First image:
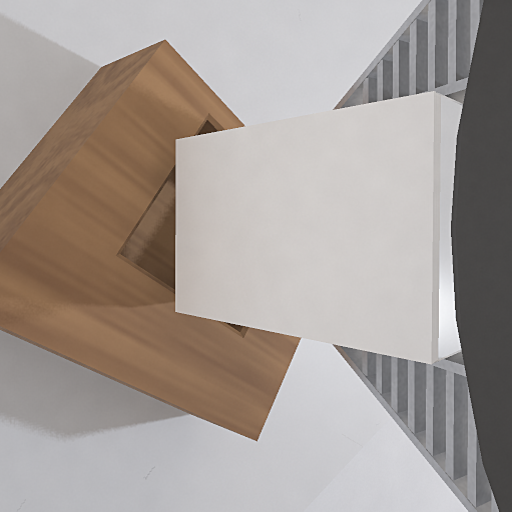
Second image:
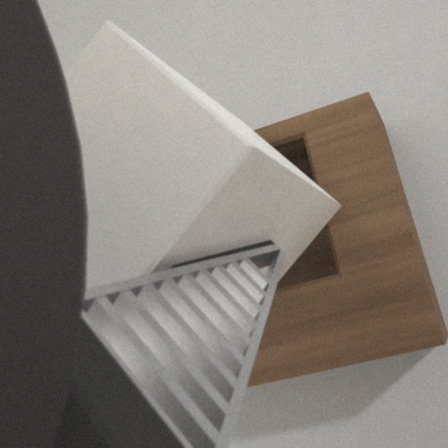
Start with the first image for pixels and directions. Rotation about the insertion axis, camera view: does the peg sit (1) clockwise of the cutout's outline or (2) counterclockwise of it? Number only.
2
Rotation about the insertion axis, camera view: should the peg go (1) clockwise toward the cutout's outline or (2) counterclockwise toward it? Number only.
1
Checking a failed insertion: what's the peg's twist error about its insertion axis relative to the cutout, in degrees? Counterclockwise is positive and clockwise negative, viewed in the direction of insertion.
34°
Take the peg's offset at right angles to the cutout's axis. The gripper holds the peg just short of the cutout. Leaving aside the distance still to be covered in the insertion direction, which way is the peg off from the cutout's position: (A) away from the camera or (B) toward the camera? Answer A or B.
A
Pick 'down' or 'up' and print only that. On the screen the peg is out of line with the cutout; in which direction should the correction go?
down
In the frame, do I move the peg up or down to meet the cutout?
down
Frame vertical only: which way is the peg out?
Toward the top
